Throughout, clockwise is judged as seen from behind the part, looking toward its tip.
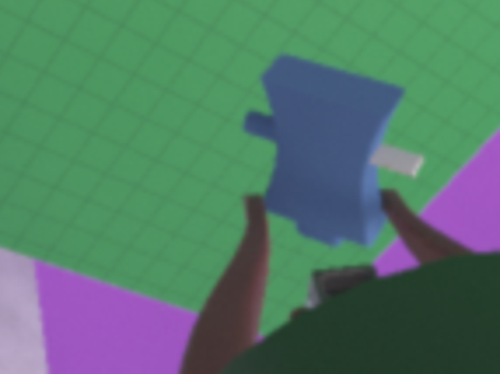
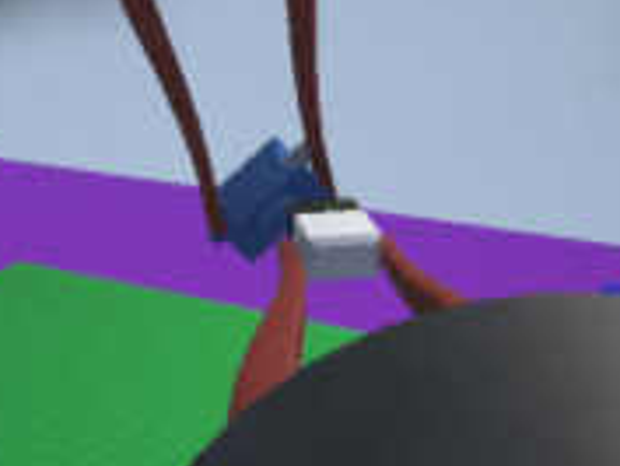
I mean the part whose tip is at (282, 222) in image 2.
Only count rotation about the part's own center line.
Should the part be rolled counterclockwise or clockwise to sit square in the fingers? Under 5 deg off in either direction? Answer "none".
counterclockwise
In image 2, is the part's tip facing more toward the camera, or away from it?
toward
